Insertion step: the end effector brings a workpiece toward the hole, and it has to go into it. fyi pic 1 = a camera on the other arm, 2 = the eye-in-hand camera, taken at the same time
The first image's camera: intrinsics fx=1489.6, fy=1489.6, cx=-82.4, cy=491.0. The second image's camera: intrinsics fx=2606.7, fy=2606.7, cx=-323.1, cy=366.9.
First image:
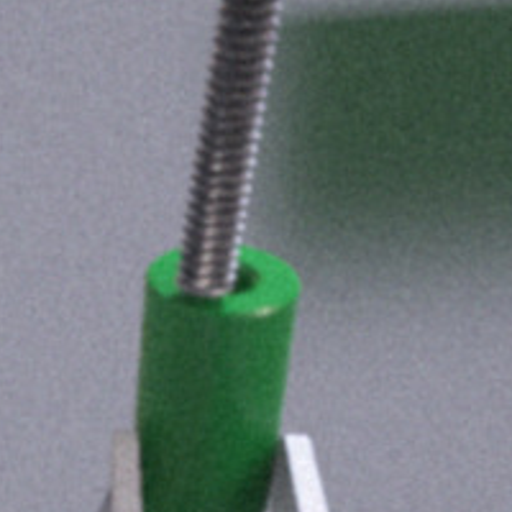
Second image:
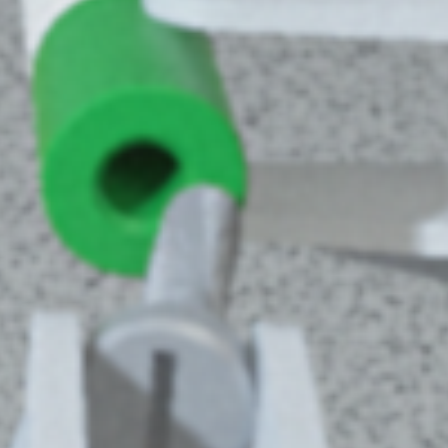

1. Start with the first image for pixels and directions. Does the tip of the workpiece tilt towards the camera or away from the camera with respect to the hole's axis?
towards
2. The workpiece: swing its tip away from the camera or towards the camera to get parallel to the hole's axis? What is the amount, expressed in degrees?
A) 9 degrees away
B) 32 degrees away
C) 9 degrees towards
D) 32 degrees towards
A
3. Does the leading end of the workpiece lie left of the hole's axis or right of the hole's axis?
left
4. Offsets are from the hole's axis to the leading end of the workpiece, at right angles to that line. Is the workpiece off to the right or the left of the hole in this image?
The left
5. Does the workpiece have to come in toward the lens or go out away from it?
out
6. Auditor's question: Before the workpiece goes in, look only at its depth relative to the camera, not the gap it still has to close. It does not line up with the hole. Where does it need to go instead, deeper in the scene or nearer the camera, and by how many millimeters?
Deeper in the scene, 5 mm
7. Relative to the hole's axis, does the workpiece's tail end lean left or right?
right
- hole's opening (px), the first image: (222, 276)
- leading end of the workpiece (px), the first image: (202, 286)
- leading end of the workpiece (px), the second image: (203, 222)
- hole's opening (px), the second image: (144, 184)
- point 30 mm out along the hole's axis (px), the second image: (174, 338)
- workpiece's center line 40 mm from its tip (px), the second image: (163, 392)
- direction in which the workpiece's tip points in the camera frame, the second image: [0.25, -0.32, 0.92]
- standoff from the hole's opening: 0.1 cm
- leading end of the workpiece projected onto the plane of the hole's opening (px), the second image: (202, 216)
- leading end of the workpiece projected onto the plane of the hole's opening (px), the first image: (201, 297)
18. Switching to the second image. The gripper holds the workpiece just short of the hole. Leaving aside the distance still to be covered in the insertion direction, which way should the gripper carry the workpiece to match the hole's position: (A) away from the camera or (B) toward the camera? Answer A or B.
B
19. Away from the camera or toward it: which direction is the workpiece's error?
Away from the camera.
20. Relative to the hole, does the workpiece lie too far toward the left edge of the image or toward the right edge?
It lies too far toward the right edge.
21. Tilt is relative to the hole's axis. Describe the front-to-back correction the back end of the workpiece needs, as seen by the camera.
Leaning away from the camera
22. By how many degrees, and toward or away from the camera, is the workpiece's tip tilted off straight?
7 degrees, away from the camera.
